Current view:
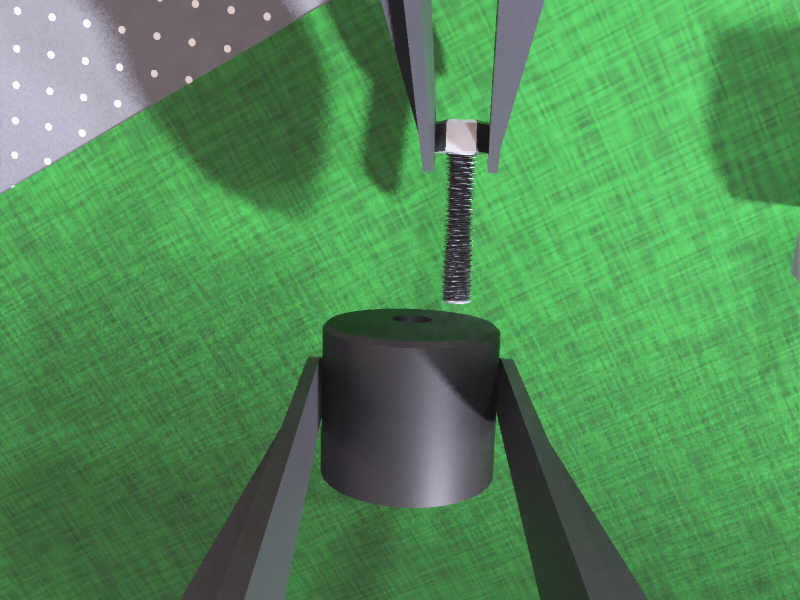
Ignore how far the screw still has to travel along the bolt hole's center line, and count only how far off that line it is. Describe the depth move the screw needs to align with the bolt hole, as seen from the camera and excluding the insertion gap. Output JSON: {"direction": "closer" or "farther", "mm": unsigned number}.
{"direction": "closer", "mm": 25.3}

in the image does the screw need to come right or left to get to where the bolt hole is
left

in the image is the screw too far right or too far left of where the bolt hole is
too far right

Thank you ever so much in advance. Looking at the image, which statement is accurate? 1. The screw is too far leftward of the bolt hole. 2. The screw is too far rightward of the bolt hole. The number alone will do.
2
